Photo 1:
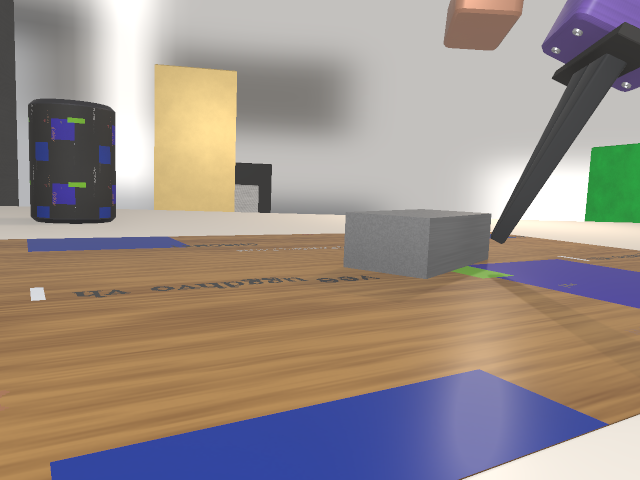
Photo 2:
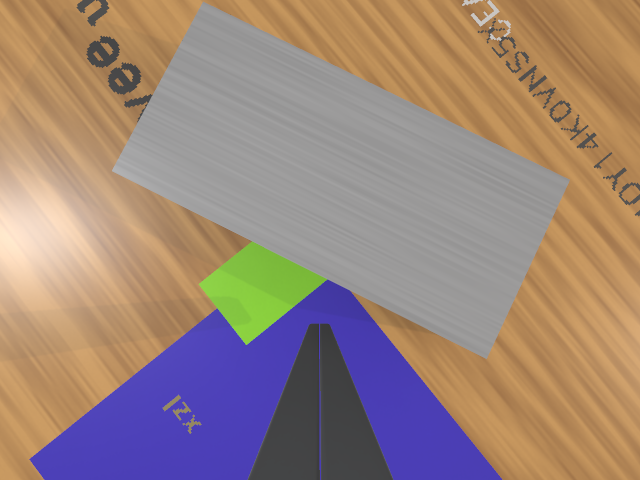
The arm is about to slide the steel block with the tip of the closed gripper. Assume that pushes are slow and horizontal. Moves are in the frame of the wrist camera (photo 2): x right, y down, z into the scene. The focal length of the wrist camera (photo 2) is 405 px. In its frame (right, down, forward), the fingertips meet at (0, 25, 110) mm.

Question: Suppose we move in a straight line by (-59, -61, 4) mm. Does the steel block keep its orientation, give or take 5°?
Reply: No.

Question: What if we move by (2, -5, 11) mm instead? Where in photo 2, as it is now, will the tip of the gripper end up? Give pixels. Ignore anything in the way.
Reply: (327, 309)

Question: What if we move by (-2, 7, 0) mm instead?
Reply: (312, 359)

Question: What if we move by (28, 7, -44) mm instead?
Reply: (492, 439)

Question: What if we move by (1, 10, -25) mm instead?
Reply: (325, 408)
